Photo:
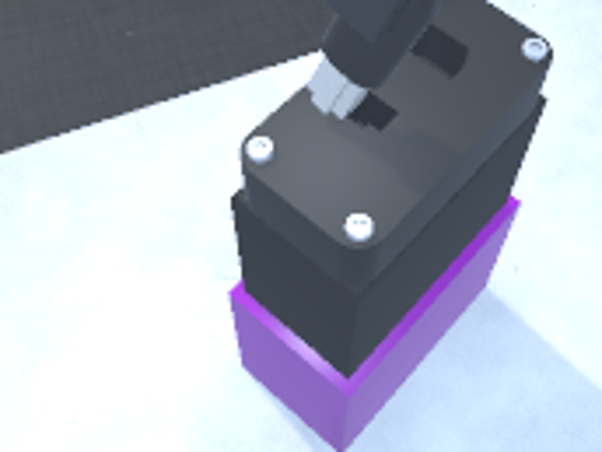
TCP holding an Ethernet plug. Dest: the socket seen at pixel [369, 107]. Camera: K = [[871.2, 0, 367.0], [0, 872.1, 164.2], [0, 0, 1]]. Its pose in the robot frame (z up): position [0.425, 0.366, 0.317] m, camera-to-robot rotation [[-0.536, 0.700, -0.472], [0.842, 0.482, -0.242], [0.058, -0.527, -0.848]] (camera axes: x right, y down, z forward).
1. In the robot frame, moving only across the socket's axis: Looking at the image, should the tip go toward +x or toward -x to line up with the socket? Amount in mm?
4.1 mm -x
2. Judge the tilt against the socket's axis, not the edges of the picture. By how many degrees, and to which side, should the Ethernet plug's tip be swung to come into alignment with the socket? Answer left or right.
20 degrees, right
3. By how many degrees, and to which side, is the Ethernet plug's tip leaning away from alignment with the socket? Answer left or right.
20 degrees, left
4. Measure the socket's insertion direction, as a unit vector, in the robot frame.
[0.00, 0.00, -1.00]
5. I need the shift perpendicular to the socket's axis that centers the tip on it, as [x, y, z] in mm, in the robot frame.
[-4.1, 8.4, 0.0]
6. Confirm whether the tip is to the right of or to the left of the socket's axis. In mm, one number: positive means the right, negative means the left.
-9.3
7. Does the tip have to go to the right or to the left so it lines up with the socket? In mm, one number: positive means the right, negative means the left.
9.3
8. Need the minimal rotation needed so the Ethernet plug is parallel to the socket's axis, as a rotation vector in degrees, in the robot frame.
[16, 13, 0]
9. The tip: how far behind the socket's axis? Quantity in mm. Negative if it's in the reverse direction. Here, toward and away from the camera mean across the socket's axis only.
0.7
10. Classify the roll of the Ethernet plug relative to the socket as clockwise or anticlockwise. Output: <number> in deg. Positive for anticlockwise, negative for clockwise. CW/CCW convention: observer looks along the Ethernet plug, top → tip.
1
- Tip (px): [331, 96]
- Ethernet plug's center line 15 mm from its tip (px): [356, 58]
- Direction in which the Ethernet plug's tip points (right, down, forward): [-0.40, 0.51, 0.76]
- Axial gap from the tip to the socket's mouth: 2.3 mm
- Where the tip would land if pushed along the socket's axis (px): [331, 102]
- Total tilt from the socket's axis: 21°
